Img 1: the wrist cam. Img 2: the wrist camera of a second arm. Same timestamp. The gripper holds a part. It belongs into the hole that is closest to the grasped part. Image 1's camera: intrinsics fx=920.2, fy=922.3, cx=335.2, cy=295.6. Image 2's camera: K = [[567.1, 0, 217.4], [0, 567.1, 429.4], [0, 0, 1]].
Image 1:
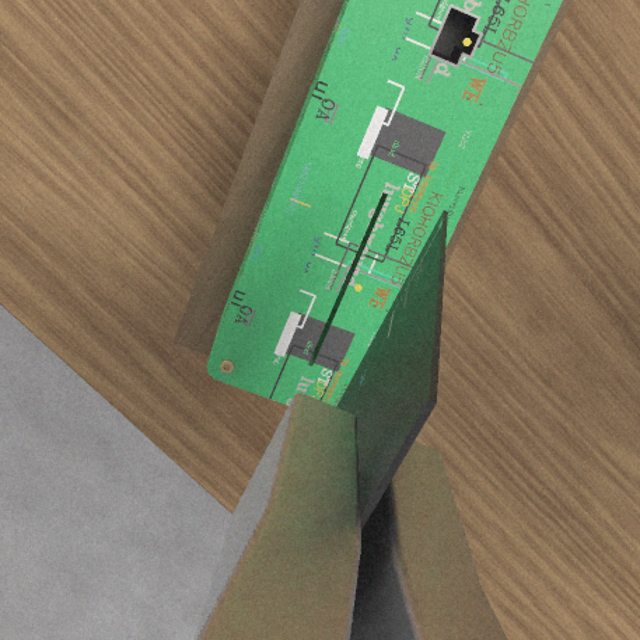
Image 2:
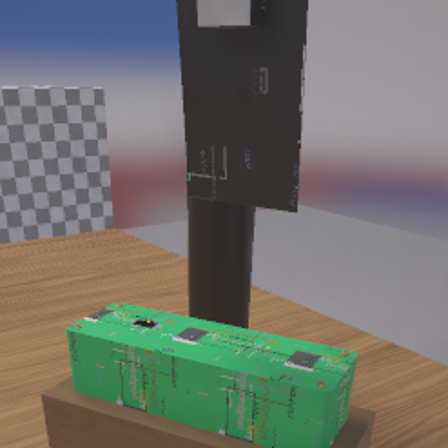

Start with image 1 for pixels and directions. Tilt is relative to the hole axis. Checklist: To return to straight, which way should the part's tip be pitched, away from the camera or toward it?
The tip should be pitched 3° toward the camera.
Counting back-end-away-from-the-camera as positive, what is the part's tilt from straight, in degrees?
-3 degrees
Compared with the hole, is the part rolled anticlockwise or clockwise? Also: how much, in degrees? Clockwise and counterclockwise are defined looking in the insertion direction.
clockwise, 4 degrees
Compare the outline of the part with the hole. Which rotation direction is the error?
Clockwise
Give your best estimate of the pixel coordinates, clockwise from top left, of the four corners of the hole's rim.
[381, 195], [386, 197], [313, 364], [308, 362]
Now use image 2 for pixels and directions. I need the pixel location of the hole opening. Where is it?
[265, 350]
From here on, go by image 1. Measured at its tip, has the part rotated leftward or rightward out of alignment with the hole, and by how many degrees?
Rightward, 7°
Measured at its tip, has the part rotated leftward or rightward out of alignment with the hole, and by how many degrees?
Rightward, 7°
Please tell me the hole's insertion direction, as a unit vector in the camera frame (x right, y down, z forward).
[0.00, -0.36, 0.93]
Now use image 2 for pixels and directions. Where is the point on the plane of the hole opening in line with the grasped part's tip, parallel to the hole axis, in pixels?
[235, 343]
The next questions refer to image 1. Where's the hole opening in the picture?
[346, 282]
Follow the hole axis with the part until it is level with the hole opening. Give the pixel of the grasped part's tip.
[370, 228]
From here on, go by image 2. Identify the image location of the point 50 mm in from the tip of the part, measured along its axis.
[239, 71]
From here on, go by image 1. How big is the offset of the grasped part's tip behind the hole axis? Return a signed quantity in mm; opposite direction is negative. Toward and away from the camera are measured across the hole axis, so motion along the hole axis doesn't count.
-15.0
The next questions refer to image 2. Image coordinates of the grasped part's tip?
[240, 204]
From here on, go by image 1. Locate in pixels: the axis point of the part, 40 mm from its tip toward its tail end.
[362, 413]
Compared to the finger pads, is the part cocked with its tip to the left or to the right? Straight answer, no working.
right
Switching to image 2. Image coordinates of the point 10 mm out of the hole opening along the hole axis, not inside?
[267, 331]
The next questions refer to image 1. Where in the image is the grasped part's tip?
[382, 326]
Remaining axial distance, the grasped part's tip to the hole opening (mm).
66.6 mm
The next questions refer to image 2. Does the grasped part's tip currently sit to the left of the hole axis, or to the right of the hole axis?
left
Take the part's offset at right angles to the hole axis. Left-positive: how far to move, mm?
-15.4 mm
